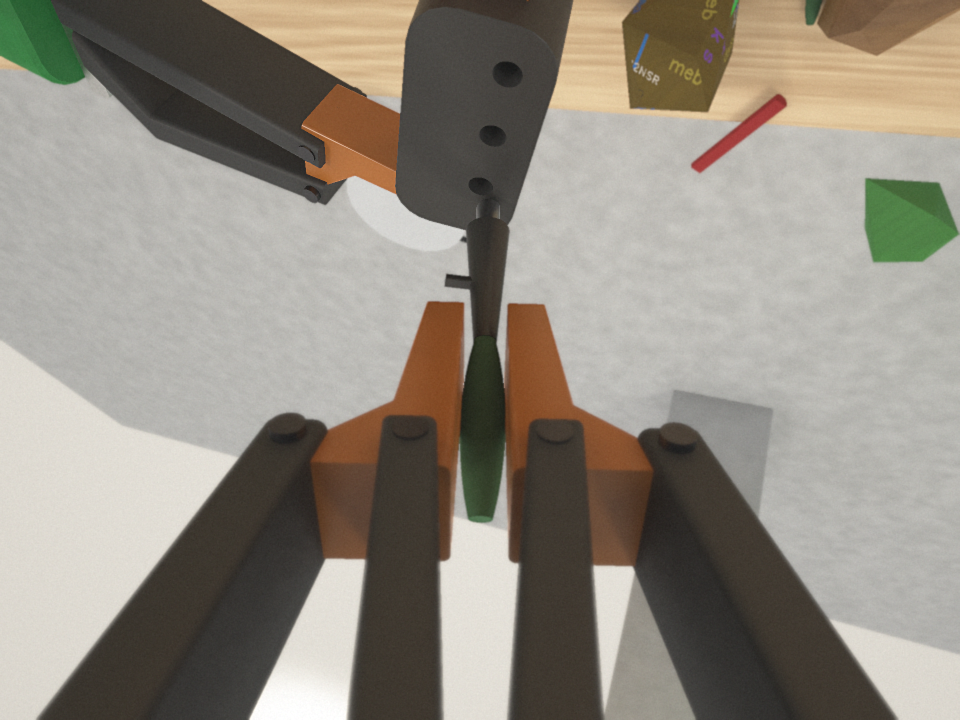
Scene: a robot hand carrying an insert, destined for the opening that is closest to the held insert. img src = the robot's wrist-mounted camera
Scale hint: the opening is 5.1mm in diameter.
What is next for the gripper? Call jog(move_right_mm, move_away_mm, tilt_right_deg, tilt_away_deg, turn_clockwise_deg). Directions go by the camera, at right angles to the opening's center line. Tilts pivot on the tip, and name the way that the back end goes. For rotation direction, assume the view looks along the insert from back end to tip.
jog(-2.5, -3.9, -9, 3, 0)
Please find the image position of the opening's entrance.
[480, 186]
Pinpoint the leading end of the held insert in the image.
[488, 206]
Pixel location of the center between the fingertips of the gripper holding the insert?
[484, 342]
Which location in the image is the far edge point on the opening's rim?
[478, 194]
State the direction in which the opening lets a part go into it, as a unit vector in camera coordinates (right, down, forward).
[0.19, -0.87, 0.45]
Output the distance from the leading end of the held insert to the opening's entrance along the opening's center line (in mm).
1.3
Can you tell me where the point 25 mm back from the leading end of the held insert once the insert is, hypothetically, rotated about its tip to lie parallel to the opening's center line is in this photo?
[463, 307]
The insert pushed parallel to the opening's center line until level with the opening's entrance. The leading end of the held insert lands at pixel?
[489, 201]
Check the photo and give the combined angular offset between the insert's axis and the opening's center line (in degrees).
10
